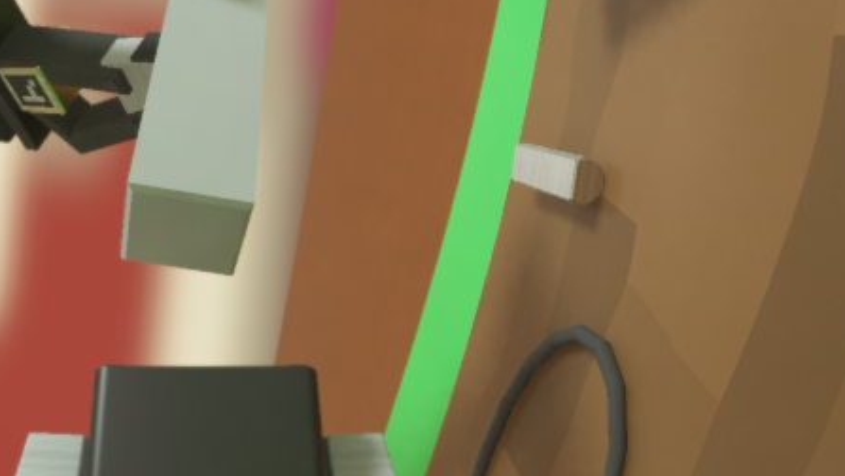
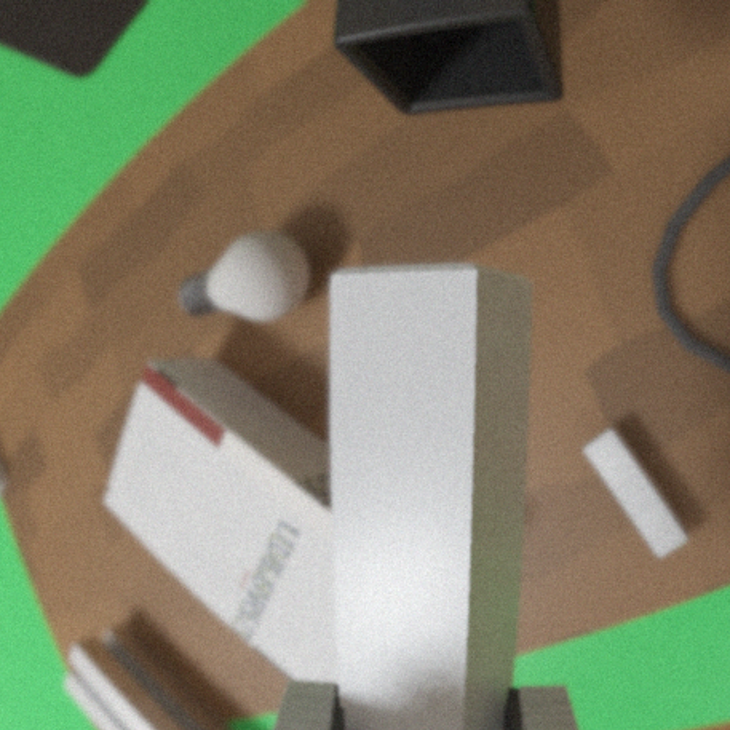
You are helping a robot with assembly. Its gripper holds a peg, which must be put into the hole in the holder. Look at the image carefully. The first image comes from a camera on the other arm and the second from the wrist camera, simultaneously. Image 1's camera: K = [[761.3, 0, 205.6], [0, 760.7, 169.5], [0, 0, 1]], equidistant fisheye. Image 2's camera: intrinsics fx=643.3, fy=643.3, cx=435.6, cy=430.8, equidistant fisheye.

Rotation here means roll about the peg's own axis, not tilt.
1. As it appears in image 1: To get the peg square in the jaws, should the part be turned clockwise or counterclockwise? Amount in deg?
Counterclockwise, 27°
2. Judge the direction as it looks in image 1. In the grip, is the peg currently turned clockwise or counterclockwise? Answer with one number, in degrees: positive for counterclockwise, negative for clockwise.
-27
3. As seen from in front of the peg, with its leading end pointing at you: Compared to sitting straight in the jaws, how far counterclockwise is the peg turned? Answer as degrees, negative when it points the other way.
-27
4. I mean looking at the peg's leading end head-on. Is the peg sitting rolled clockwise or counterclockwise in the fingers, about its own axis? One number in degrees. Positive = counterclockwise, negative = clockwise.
-27
